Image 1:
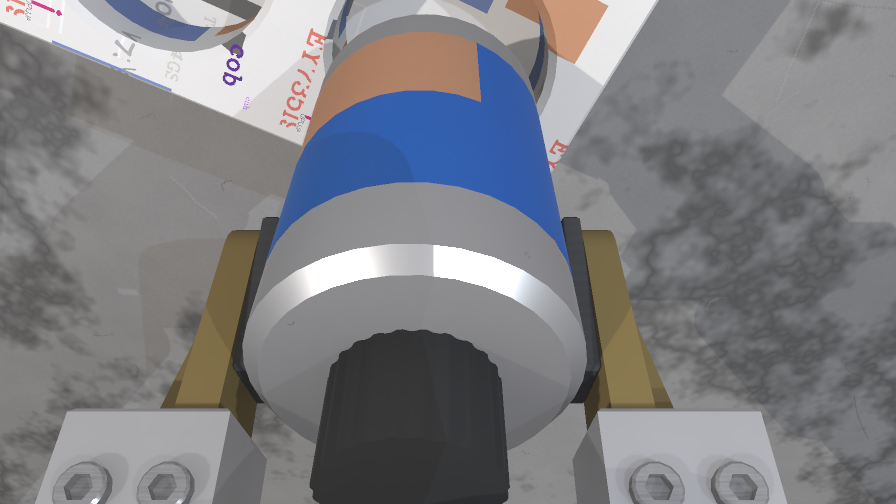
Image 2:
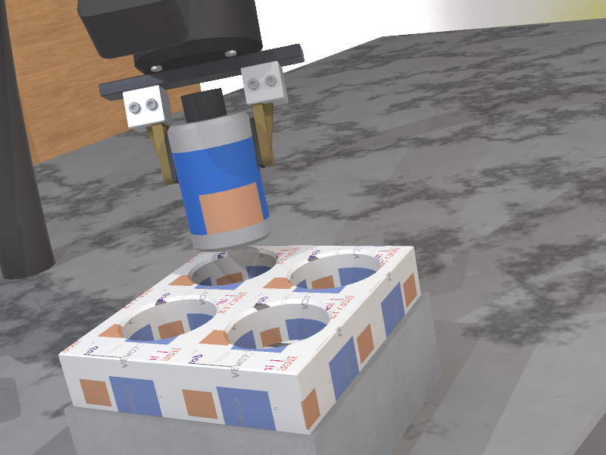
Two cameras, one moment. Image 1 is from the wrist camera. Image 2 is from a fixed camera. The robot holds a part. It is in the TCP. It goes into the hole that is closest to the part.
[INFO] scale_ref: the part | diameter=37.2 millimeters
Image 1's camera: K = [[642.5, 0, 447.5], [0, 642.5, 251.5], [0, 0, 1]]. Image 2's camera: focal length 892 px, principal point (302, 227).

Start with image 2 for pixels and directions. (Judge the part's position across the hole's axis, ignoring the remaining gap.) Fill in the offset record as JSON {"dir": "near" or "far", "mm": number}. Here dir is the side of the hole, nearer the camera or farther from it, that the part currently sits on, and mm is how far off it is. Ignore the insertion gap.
{"dir": "far", "mm": 4.9}
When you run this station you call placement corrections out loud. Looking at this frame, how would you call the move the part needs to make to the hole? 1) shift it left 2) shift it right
1
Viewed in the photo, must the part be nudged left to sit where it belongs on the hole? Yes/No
Yes
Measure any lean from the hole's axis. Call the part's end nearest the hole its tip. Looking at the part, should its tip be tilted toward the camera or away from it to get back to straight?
away
